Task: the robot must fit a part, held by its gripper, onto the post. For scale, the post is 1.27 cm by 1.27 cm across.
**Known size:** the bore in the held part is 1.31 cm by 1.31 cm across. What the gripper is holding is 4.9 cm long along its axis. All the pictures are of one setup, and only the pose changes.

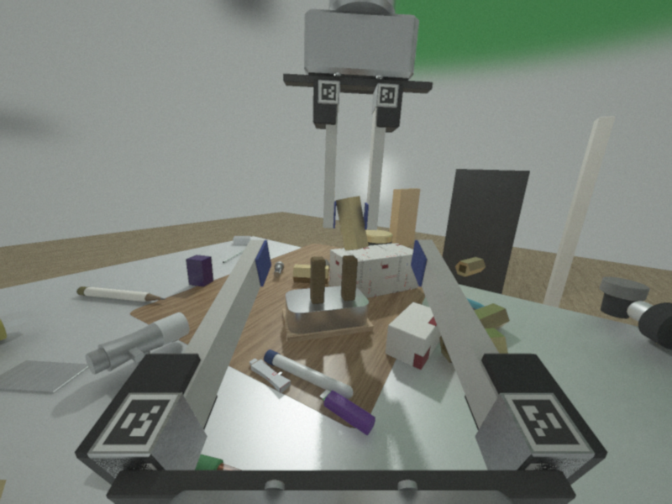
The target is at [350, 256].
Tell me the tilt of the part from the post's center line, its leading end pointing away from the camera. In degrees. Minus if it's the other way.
-6

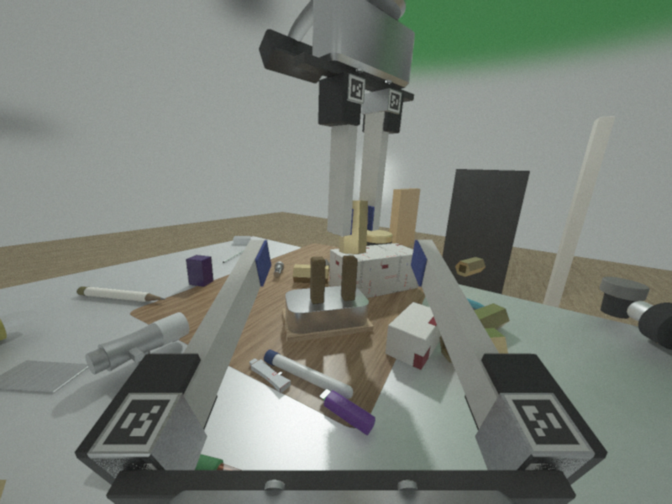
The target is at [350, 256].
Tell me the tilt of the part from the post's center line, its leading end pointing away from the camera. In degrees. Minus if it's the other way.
-8

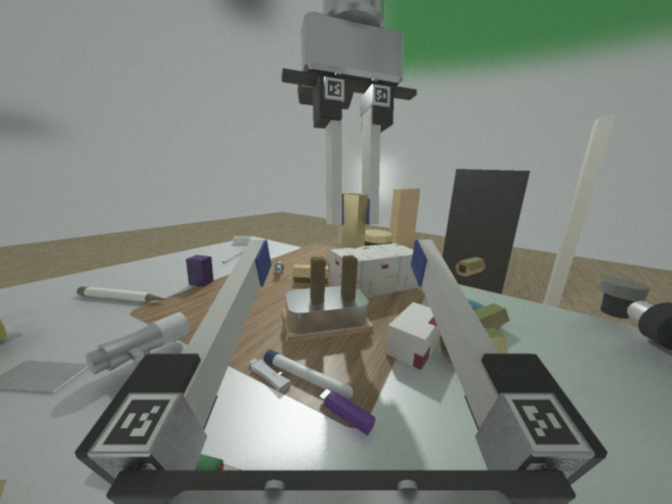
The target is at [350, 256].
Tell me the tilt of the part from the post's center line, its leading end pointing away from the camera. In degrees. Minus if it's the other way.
0

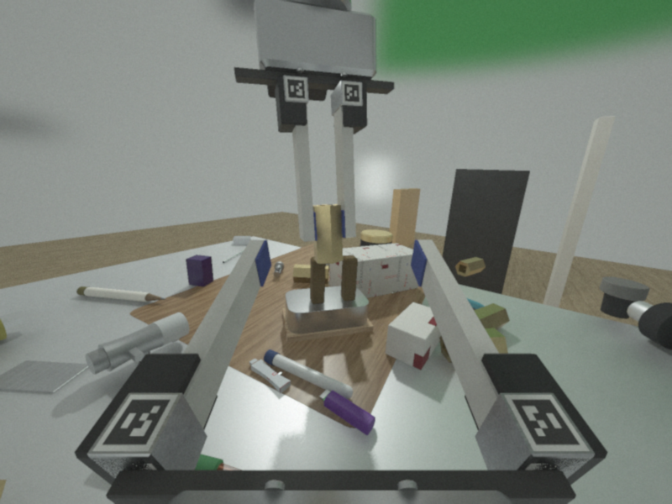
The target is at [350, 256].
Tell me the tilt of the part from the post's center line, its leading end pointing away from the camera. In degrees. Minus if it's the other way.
-4

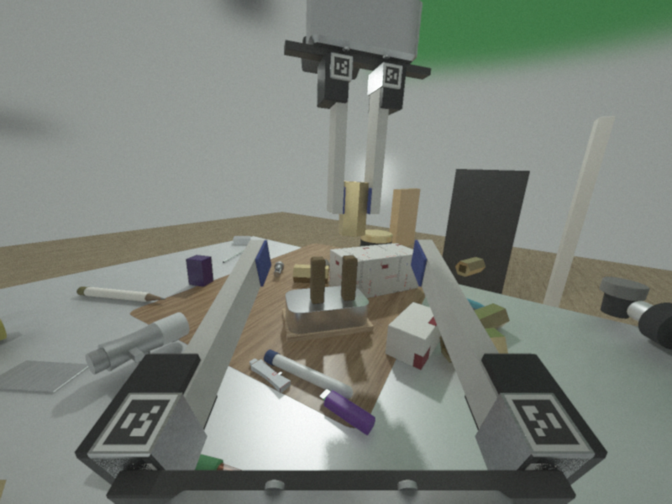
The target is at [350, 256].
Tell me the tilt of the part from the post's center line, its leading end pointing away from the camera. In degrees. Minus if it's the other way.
0

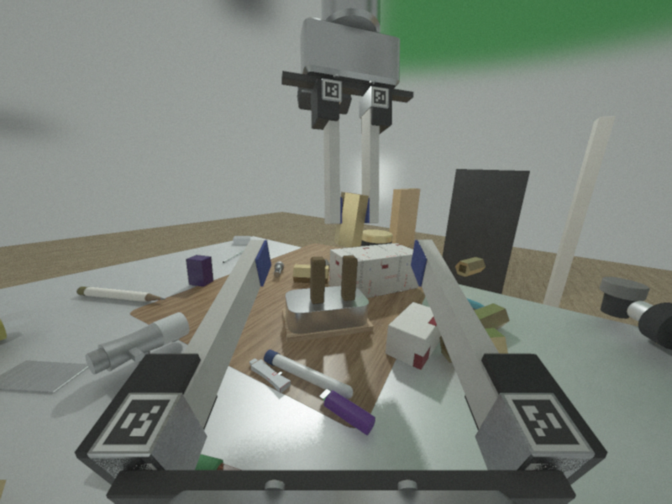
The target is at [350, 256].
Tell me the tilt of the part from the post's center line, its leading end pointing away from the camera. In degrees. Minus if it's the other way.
-2

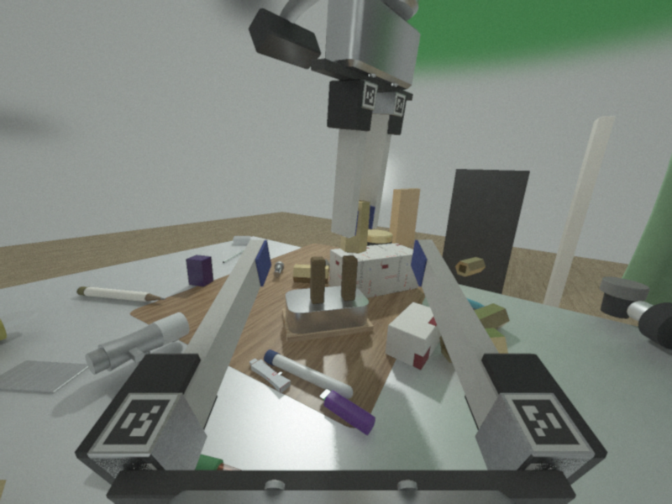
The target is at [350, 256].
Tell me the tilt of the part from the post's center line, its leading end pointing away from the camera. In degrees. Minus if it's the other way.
0

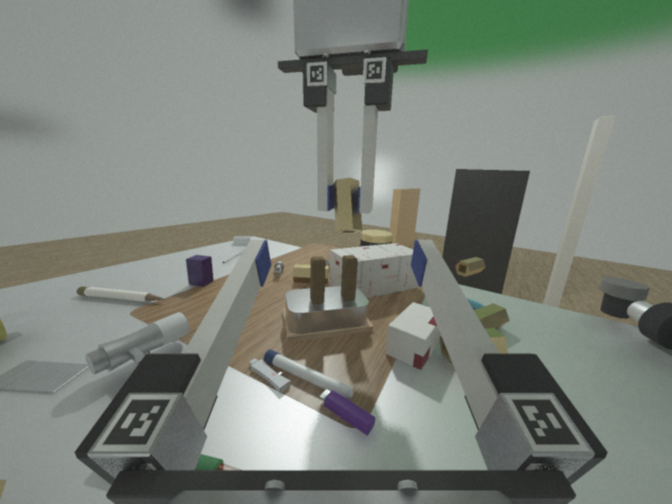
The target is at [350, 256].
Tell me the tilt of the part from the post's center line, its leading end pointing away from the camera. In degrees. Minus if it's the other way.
-20
